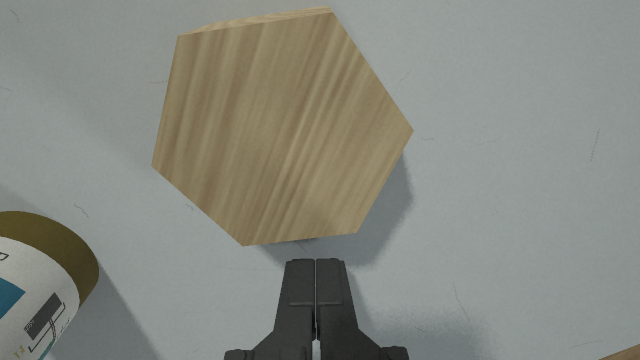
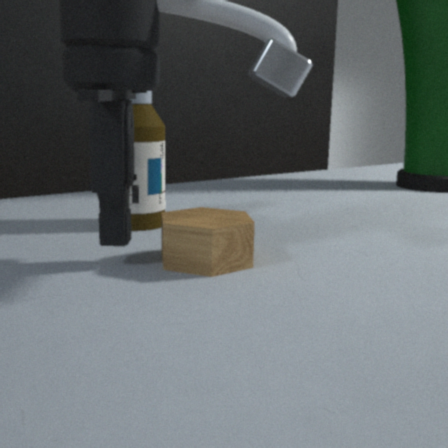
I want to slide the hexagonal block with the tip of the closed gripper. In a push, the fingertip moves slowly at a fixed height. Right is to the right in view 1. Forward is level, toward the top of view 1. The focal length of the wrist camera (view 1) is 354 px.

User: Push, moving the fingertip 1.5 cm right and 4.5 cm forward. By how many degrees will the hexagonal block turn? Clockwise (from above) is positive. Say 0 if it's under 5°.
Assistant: -24

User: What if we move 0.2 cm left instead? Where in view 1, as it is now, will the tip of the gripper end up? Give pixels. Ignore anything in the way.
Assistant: (309, 276)
